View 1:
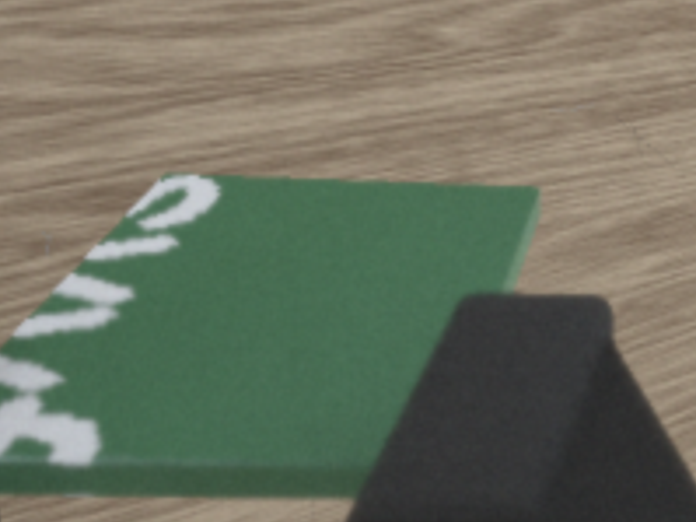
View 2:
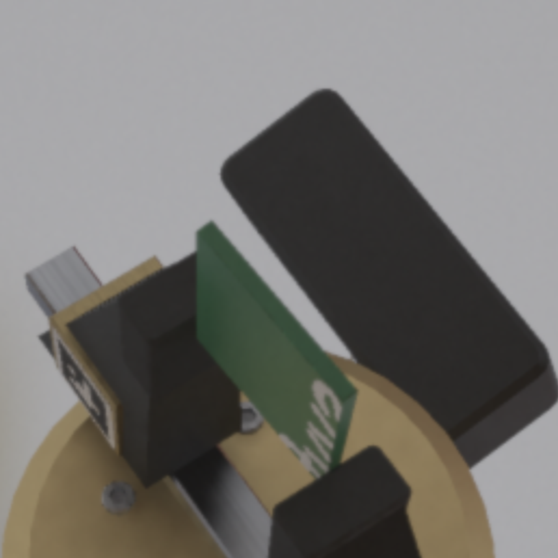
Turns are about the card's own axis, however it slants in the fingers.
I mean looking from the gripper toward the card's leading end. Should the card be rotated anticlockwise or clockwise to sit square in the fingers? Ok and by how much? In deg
4° anticlockwise
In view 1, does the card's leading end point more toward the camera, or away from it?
Away
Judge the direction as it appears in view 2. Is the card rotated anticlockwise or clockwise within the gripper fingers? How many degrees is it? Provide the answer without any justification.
4° anticlockwise
